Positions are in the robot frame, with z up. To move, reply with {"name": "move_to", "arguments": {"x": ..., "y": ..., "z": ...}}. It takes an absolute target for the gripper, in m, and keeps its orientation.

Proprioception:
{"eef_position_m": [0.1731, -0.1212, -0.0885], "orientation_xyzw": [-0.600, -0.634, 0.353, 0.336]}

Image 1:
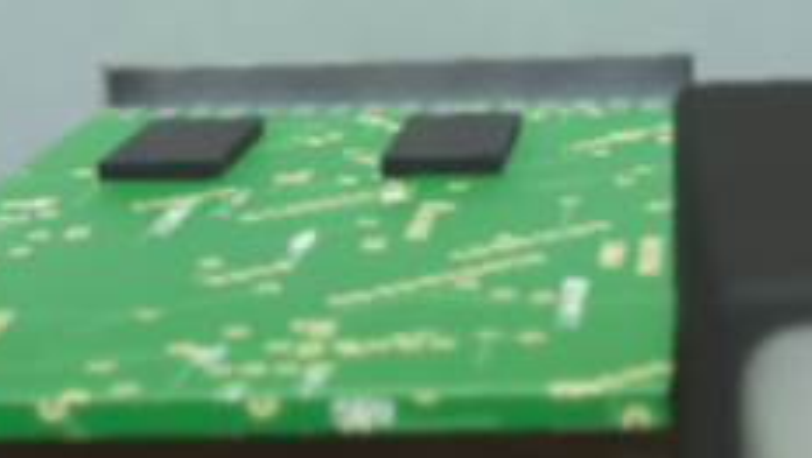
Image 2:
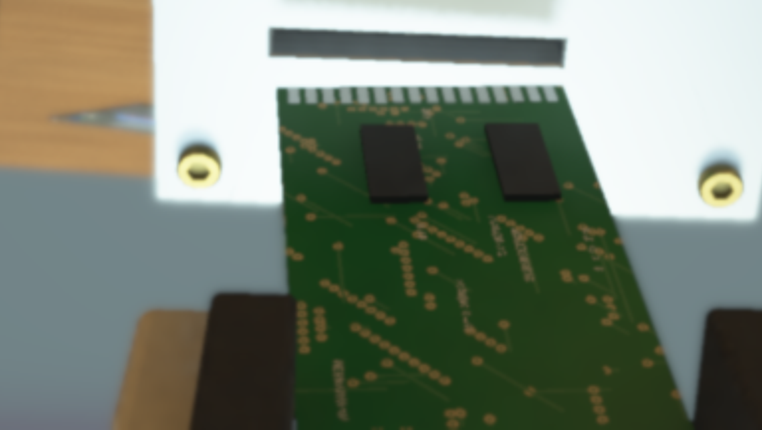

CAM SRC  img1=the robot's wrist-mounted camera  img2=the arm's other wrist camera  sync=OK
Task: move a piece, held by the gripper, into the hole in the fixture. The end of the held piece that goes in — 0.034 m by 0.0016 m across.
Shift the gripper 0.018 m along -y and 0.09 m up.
{"name": "move_to", "arguments": {"x": 0.1731, "y": -0.1392, "z": 0.0015}}
